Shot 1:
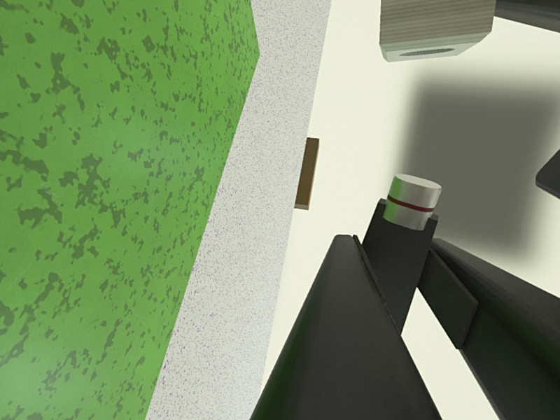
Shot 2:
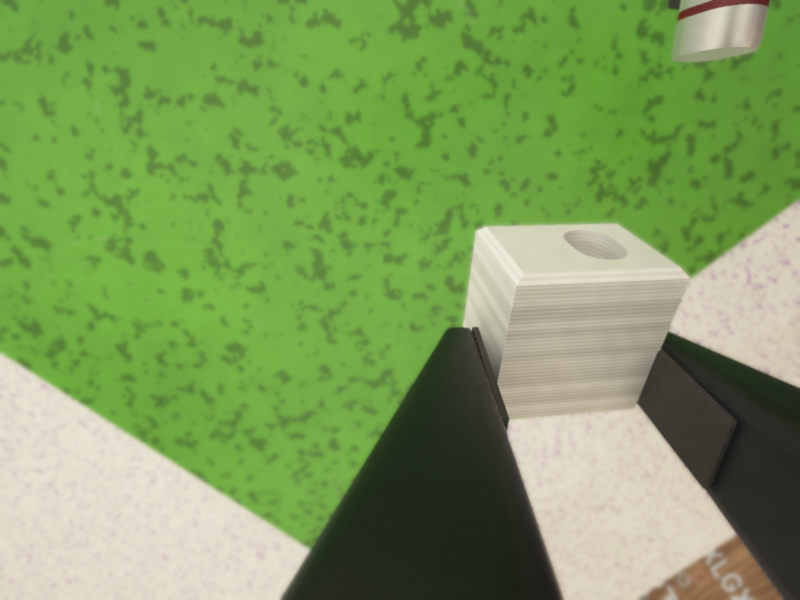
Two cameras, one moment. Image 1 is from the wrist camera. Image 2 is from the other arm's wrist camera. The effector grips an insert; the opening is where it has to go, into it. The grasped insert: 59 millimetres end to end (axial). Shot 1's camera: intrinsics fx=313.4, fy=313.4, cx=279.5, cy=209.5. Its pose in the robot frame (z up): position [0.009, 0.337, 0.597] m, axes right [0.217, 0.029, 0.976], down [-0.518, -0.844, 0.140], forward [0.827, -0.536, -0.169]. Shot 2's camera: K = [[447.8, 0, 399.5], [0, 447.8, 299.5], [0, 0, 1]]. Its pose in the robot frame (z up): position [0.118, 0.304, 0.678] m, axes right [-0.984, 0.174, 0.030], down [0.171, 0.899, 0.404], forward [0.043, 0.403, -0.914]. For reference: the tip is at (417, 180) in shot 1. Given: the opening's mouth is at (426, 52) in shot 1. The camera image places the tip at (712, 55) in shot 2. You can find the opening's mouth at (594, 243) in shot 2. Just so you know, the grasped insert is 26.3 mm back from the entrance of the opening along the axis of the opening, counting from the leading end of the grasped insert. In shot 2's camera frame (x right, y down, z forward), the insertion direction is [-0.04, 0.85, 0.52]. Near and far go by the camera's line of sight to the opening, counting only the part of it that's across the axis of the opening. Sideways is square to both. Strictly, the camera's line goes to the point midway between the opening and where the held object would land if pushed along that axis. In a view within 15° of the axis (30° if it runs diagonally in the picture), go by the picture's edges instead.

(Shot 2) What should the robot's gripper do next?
Tilt the insert's tail end 8 degrees right and 11 degrees towards the camera, pivoting on its tip. Turn it 8 degrees clockwise, as seen from its tail end. Shift the insert 7.1 mm left and 5.6 mm towards the camera. Then guide it straight in.

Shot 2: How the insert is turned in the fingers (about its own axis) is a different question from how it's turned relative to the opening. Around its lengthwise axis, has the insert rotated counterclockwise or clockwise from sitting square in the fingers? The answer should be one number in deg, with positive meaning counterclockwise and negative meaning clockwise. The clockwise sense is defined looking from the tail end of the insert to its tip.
+27
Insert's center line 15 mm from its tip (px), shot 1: (396, 240)
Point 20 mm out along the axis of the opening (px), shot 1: (418, 145)
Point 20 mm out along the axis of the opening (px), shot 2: (634, 106)
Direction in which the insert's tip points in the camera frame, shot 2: [0.00, 0.95, 0.31]
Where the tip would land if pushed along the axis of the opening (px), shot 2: (646, 241)
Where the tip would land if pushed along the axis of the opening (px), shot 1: (429, 47)

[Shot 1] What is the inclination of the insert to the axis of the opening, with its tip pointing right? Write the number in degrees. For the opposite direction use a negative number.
+14

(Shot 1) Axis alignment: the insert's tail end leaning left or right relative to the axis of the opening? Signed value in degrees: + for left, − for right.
+14

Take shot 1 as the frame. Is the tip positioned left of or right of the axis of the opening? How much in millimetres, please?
0.5 mm right
